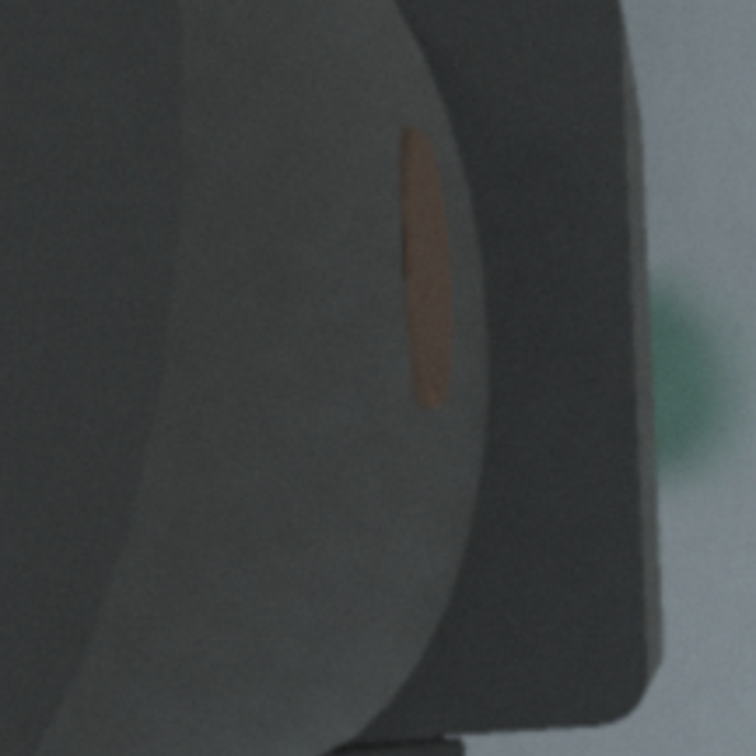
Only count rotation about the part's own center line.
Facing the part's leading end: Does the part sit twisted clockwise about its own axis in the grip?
Yes

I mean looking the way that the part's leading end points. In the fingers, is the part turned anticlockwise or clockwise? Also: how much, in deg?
2° anticlockwise

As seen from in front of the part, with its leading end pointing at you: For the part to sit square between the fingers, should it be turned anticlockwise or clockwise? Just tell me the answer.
Anticlockwise

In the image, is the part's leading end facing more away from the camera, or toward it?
Away

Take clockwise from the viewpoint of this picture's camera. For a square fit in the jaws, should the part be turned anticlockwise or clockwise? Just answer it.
Clockwise
